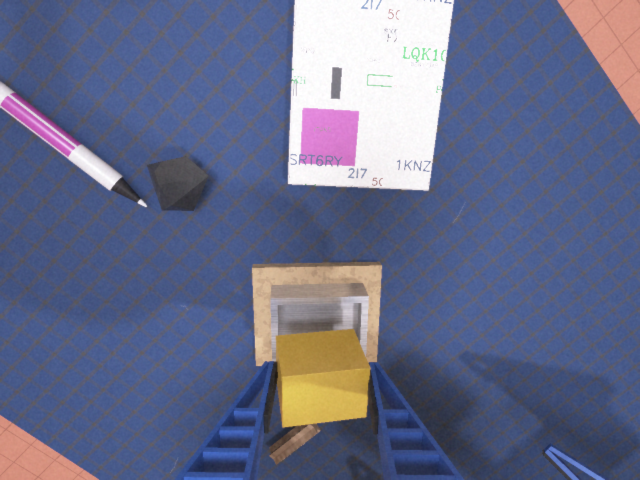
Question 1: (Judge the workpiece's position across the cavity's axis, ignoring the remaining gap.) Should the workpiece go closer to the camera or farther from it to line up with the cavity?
Closer

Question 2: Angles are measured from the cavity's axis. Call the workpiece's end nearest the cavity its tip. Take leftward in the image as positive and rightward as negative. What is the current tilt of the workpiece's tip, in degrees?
5°

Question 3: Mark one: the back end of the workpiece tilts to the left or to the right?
right

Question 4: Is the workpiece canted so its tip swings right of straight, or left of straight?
Left

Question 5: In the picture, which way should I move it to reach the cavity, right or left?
right

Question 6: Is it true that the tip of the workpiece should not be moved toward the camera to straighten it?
Yes
